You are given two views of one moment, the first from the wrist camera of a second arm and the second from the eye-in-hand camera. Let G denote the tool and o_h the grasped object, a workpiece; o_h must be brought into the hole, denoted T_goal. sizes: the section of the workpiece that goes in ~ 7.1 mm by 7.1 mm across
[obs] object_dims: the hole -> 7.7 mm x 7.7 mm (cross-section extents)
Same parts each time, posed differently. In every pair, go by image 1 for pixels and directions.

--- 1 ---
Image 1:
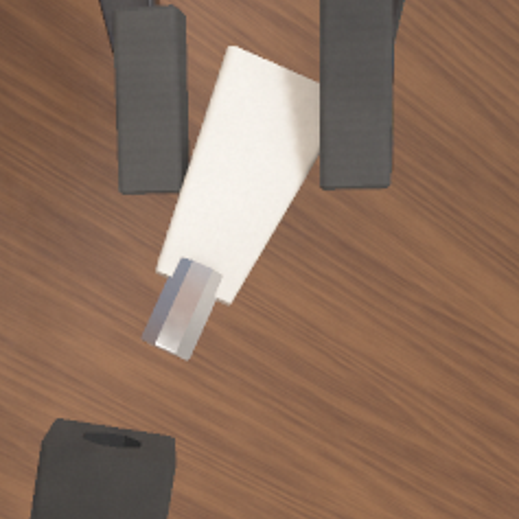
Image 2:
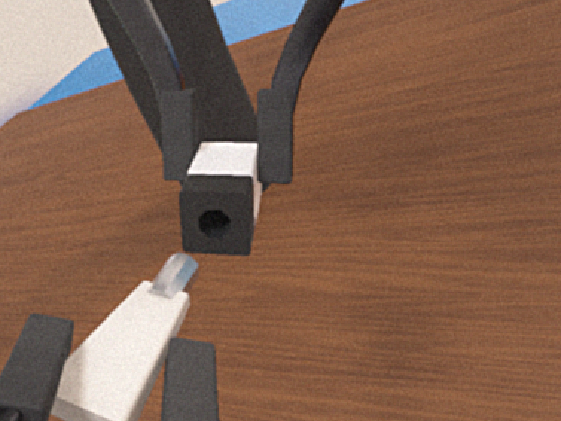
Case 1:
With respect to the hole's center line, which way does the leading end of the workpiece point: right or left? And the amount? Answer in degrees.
15° left

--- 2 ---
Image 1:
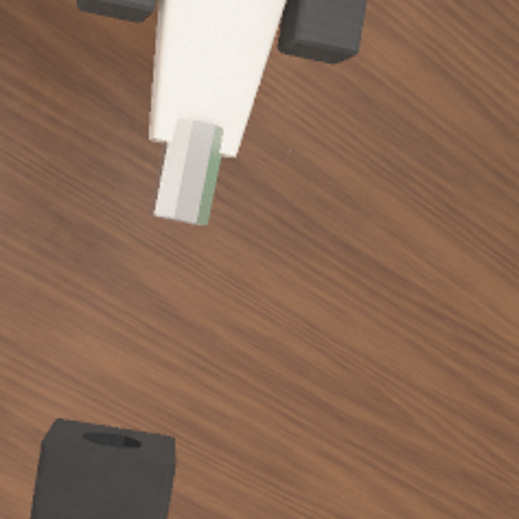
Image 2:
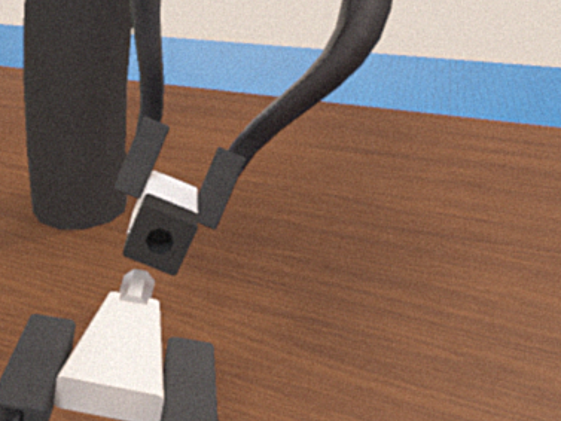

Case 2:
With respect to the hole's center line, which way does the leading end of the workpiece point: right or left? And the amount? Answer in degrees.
2° left
